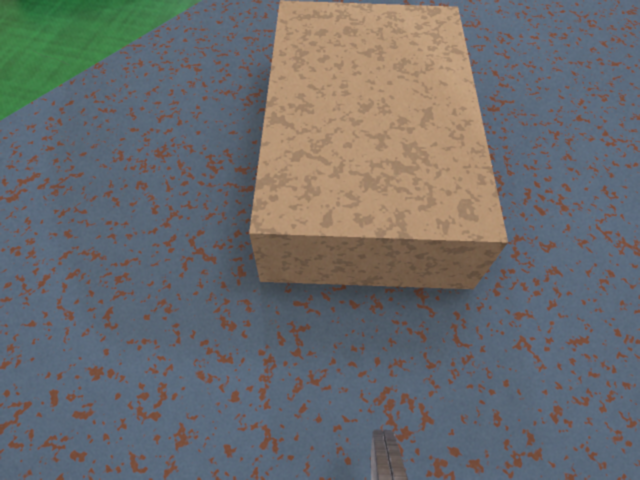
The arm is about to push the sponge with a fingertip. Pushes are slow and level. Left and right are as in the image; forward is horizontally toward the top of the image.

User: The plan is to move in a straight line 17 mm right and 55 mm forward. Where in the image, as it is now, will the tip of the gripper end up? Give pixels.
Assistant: (429, 220)

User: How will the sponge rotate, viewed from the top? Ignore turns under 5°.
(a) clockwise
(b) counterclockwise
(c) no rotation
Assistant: b

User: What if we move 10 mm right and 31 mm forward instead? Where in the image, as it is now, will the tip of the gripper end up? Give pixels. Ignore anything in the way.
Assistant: (412, 304)

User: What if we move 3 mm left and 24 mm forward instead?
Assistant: (362, 330)

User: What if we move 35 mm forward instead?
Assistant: (371, 288)

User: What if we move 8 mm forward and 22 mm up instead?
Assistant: (394, 373)

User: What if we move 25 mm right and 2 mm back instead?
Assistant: (501, 452)

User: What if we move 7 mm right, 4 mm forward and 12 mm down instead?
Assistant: (402, 428)
